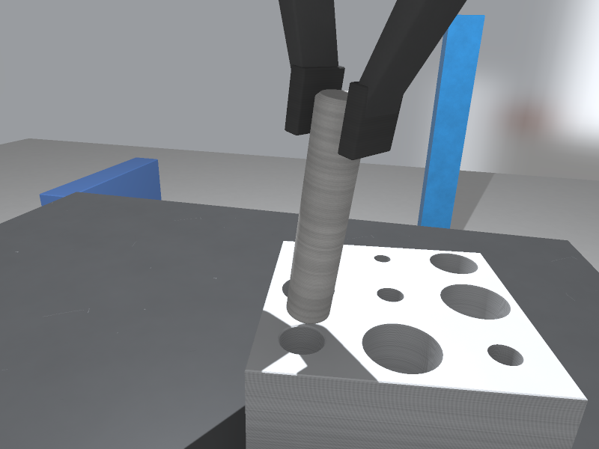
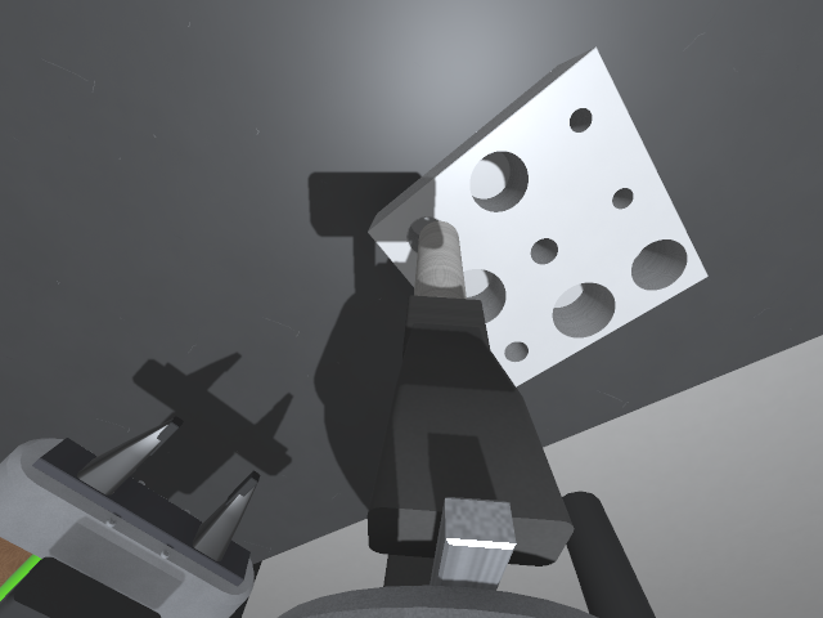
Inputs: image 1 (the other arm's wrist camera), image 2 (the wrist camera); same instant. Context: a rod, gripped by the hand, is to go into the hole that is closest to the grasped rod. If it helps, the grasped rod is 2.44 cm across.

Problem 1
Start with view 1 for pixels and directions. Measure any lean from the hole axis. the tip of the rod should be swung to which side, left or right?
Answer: right

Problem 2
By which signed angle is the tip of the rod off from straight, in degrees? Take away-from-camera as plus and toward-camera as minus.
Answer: +7°

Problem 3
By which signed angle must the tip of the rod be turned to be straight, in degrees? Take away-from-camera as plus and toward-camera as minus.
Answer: -7°

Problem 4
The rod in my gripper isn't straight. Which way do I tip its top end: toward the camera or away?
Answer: Away from the camera.

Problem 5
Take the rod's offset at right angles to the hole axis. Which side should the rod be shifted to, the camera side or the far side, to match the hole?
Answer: The camera side, 6.7 mm.

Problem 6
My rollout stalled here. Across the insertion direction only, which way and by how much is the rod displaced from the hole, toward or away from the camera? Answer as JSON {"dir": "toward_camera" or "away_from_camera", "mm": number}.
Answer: {"dir": "away_from_camera", "mm": 6.7}

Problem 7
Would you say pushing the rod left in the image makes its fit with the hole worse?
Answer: No
